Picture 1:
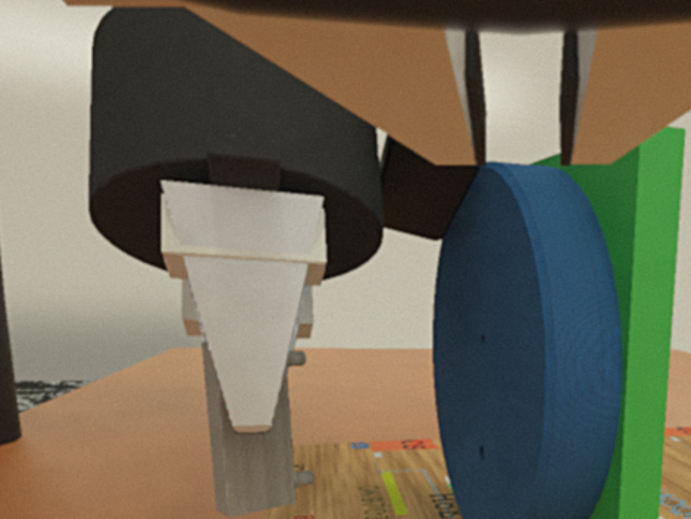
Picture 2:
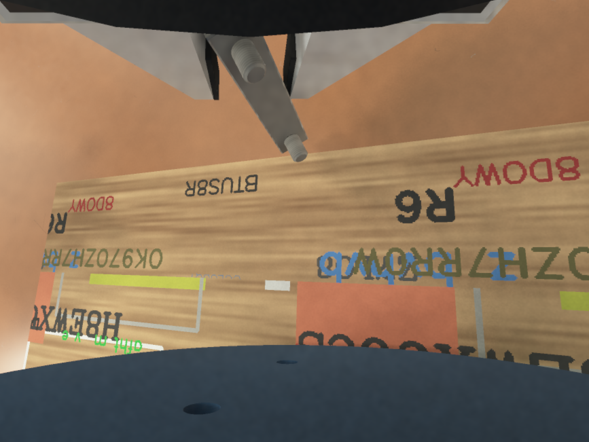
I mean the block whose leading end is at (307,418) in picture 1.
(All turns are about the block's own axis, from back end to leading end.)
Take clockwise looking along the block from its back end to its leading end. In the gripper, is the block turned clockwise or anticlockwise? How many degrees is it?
22 degrees clockwise

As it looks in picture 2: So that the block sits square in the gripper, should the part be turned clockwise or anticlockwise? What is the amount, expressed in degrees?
22 degrees clockwise

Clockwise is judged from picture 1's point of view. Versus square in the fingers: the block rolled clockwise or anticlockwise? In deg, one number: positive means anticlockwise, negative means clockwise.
-22

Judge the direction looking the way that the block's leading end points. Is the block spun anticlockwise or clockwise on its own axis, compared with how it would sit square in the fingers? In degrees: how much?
22 degrees clockwise
